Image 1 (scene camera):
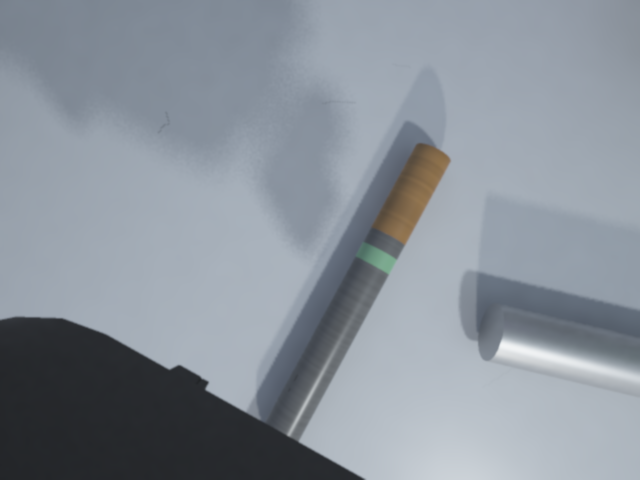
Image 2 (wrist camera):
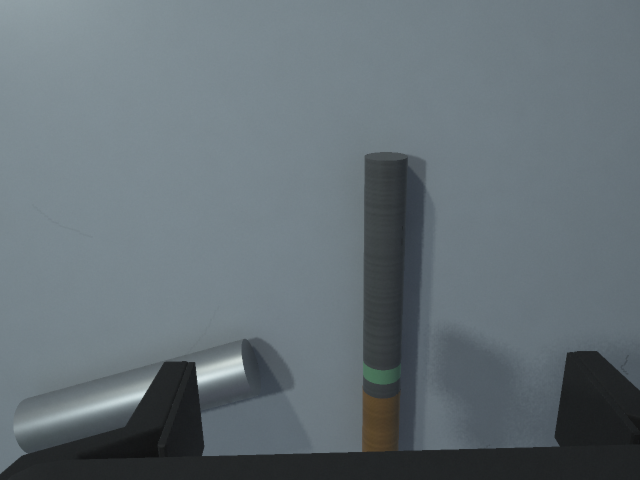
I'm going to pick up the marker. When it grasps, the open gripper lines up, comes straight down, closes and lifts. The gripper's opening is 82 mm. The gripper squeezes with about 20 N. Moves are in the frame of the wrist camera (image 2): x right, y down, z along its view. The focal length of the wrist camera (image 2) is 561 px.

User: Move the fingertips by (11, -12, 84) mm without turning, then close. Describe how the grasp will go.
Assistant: The fingers miss it, and close on air.

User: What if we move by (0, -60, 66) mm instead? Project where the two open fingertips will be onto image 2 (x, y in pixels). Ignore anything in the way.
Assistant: (241, 174) and (478, 169)

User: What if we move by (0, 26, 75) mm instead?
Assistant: (244, 415) and (471, 409)

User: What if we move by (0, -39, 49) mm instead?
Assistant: (233, 233) and (493, 227)
